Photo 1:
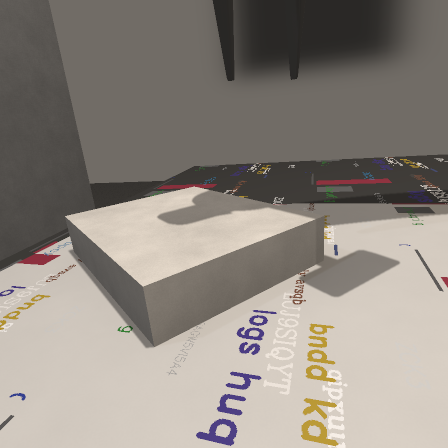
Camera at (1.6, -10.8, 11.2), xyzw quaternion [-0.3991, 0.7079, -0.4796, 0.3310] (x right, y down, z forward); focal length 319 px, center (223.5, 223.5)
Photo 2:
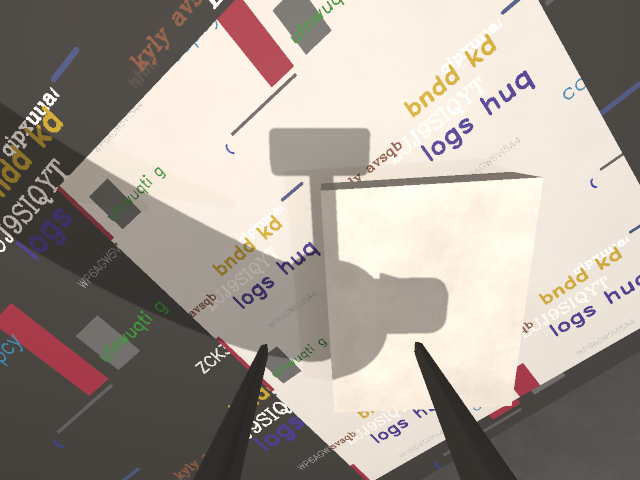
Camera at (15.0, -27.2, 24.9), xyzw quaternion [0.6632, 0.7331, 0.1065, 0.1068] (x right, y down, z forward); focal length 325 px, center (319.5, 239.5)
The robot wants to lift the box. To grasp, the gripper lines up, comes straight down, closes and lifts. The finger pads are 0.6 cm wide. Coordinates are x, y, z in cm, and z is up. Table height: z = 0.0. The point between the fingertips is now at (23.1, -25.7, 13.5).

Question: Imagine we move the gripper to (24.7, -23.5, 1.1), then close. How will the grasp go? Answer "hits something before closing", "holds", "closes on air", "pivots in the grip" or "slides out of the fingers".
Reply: hits something before closing

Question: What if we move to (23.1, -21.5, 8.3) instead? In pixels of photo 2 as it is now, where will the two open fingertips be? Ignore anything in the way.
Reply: (357, 299) and (464, 298)

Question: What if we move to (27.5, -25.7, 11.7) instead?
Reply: (269, 401) and (389, 400)
